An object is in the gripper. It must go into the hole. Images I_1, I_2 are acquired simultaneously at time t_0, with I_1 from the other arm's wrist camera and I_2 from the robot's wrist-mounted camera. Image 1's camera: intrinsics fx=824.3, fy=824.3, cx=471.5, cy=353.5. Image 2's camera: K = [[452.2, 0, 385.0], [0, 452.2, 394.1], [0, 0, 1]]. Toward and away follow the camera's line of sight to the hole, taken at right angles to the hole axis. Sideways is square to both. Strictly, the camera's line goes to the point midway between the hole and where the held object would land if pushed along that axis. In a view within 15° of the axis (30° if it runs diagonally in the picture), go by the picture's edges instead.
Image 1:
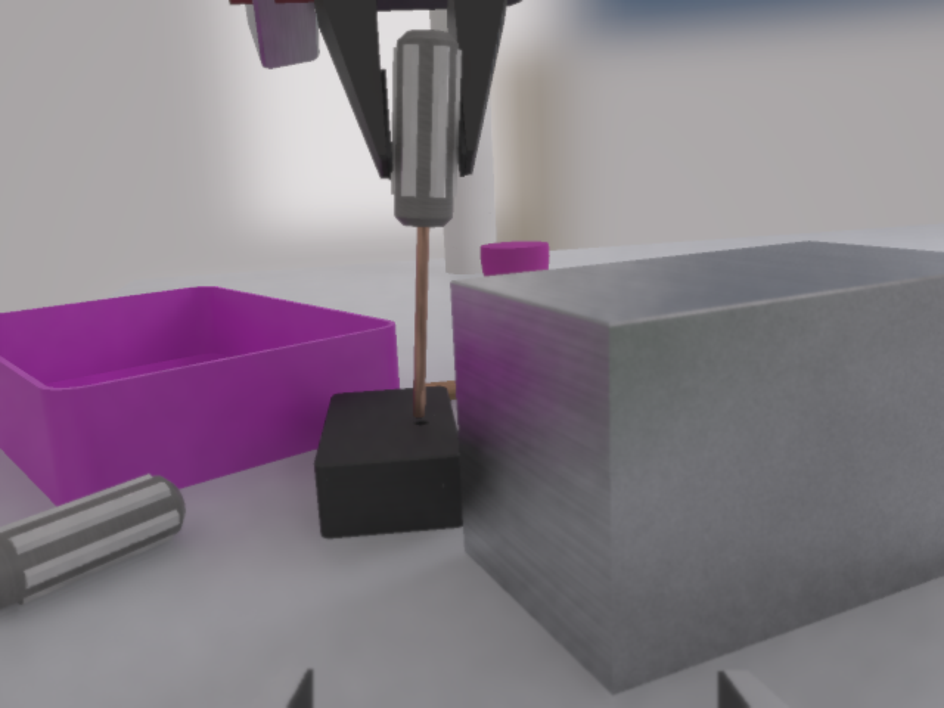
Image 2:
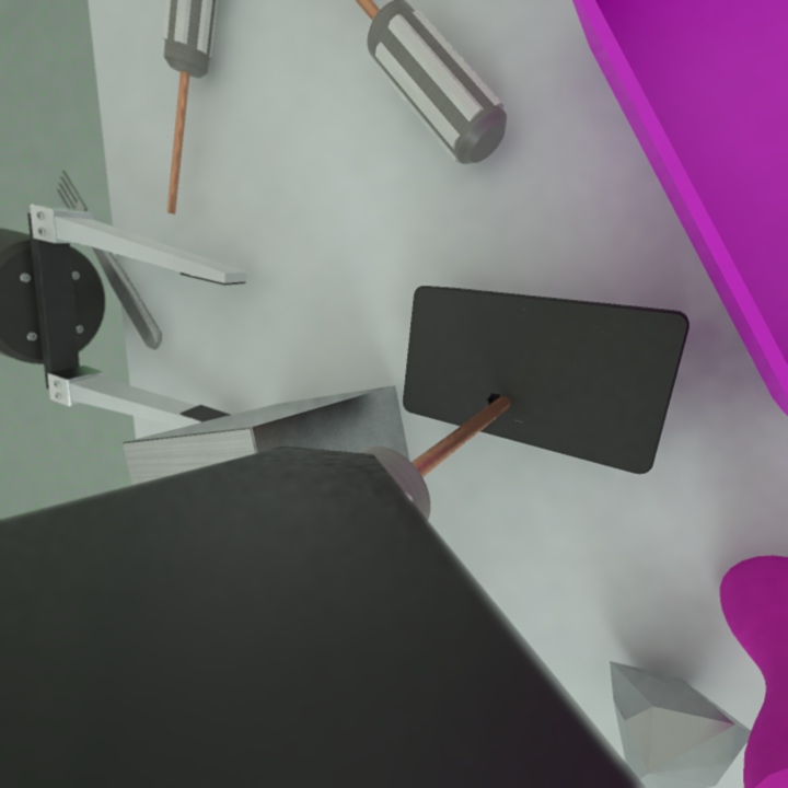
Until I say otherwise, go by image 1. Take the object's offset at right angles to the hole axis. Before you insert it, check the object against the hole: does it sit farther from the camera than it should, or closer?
Farther
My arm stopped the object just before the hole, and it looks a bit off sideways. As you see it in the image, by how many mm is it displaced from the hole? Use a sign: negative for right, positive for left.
+0.8 mm
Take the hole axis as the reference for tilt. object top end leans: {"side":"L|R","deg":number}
{"side":"R","deg":5}
